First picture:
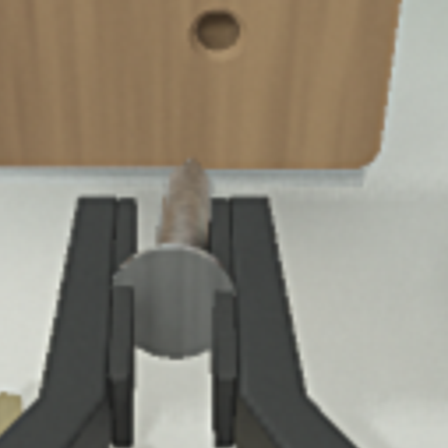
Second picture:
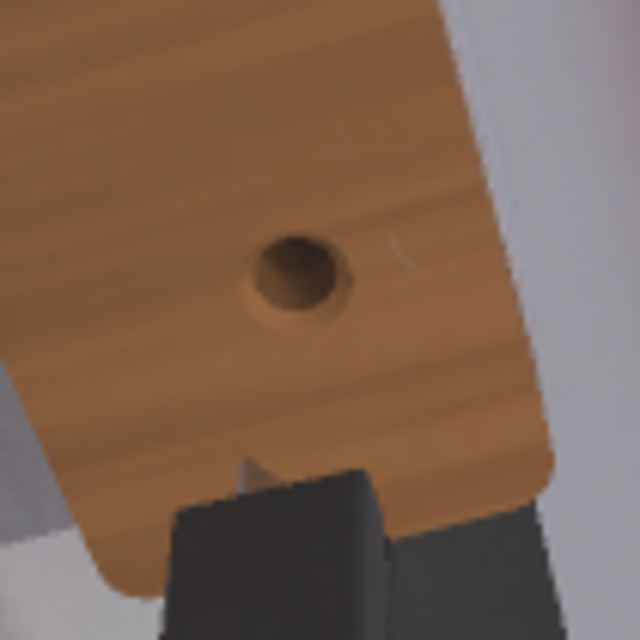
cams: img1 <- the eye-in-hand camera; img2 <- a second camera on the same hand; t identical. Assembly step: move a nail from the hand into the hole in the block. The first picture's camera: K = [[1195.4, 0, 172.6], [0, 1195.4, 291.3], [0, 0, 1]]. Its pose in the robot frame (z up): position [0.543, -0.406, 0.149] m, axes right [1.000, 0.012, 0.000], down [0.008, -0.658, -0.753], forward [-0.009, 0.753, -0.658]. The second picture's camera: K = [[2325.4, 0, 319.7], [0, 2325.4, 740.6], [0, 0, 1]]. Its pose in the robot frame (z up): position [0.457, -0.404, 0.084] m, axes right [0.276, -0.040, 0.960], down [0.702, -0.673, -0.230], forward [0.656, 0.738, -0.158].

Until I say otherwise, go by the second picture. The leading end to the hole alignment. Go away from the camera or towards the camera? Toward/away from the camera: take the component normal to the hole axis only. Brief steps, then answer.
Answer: The second picture: leading end at (246, 463), hole at (295, 283)
The first picture: leading end at (192, 159), hole at (218, 35)
Let g be the gap along the axis, d the offset away from the second picture's camera, and s the offset to the right in the second picture
s ≈ -4.0 mm
In the second picture it looks 11.6 mm out along the axis: 0.52 g + 0.85 d + 0.02 s = 11.6
In the first picture it looks -3.9 mm across the axis (right is positive): 0.95 d + 0.31 s = -3.9
Solving: g = 27.0 mm, d = -2.8 mm
So: away
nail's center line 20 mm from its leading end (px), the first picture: (183, 226)
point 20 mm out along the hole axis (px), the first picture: (220, 109)
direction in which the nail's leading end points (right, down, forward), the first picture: [0.07, -0.49, 0.87]
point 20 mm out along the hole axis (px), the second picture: (304, 434)
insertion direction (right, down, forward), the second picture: [-0.04, -0.67, 0.74]
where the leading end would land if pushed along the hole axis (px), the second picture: (240, 252)
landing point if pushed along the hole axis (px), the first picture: (192, 54)

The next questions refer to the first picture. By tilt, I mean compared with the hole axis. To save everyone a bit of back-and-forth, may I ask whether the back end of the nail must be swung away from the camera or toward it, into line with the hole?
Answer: Away
